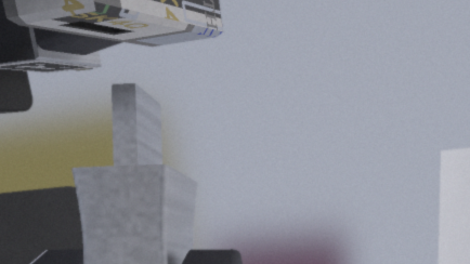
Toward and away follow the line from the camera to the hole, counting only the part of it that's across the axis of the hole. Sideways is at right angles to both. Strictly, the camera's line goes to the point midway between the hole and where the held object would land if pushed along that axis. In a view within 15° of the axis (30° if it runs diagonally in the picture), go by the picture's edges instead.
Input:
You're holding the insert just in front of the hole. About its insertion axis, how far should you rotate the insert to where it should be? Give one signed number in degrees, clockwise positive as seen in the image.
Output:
-22°

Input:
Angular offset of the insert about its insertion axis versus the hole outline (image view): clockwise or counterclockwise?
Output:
clockwise

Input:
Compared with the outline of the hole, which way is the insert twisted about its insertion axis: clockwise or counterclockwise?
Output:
It's twisted clockwise.

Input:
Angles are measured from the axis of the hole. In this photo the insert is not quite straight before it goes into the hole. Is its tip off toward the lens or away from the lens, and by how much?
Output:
Away from the lens, 14°

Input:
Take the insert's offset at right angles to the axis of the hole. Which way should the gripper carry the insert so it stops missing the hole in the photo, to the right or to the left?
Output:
It should carry it to the left.

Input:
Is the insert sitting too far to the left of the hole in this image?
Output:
No

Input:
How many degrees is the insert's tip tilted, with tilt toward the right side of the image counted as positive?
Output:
8°

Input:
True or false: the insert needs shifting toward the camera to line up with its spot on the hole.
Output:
False

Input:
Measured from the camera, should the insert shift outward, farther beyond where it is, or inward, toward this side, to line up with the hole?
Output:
Outward

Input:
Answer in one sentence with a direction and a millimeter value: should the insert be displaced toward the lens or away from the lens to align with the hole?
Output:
It should be displaced 2.4 mm away from the lens.
